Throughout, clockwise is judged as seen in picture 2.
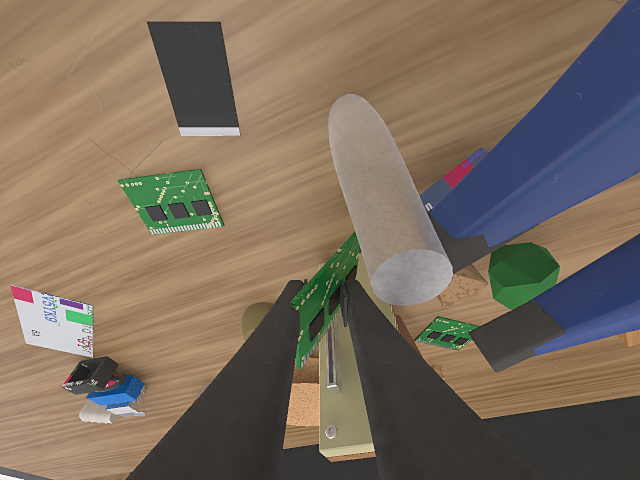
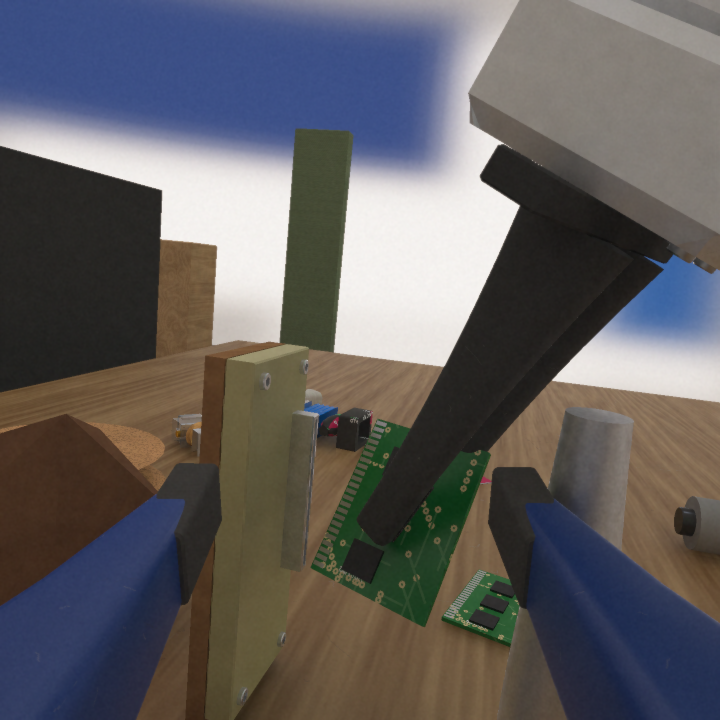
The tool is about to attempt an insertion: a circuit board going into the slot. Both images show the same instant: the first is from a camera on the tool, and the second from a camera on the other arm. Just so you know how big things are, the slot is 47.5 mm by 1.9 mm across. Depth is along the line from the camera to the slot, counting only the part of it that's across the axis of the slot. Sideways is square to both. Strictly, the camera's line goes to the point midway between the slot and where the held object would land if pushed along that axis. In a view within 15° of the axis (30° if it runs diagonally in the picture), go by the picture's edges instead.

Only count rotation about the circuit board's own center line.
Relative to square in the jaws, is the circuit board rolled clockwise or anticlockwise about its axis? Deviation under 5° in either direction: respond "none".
Clockwise
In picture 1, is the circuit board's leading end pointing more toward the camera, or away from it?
Away
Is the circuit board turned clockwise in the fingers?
Yes
